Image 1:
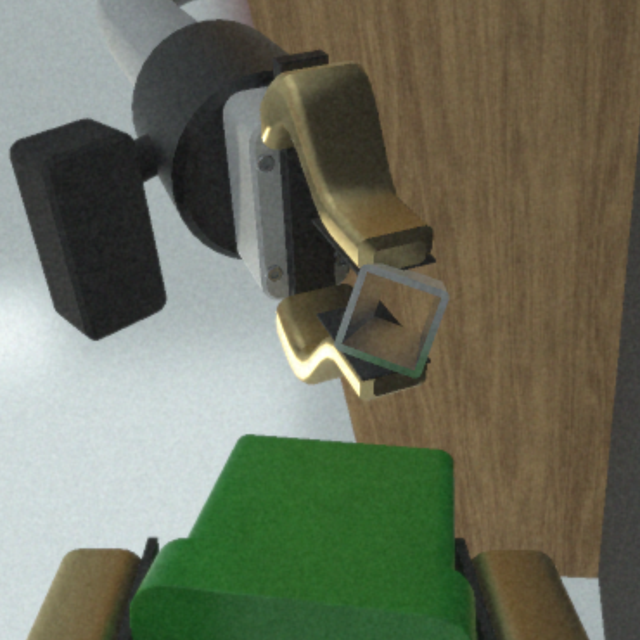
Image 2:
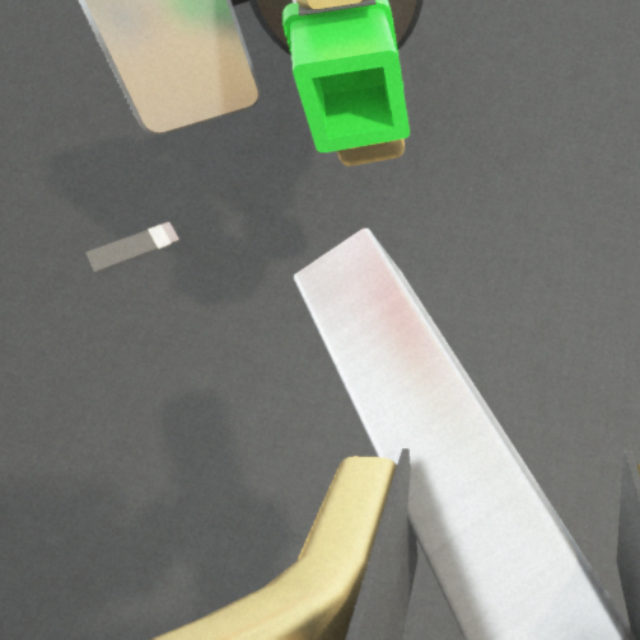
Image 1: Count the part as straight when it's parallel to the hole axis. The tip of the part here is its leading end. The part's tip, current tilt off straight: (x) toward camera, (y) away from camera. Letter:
x
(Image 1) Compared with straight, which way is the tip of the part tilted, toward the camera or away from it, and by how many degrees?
Toward the camera, 15°
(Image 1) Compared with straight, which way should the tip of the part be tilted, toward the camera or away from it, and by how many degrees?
Away from the camera, 15°
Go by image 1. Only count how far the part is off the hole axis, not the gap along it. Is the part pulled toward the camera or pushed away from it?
pulled
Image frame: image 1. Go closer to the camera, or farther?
Farther.
